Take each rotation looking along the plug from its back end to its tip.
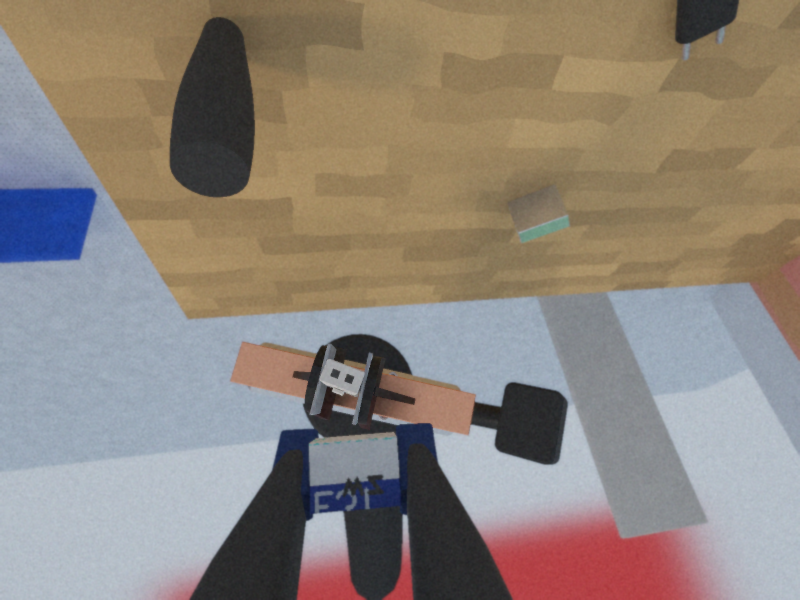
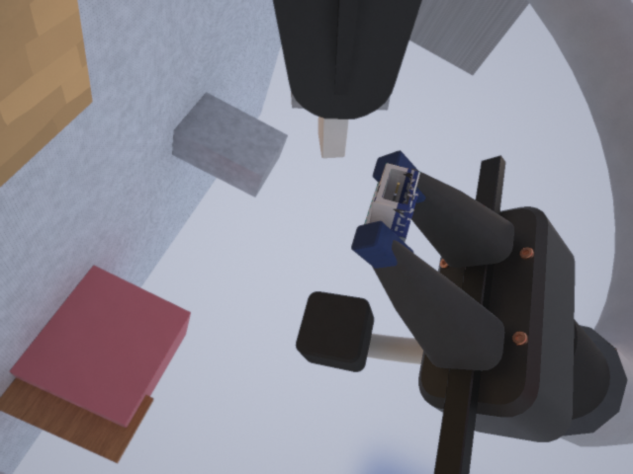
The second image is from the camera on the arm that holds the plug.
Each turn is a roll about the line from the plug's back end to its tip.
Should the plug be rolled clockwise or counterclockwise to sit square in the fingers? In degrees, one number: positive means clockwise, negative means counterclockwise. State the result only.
7
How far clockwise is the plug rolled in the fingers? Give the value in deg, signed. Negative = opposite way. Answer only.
-7
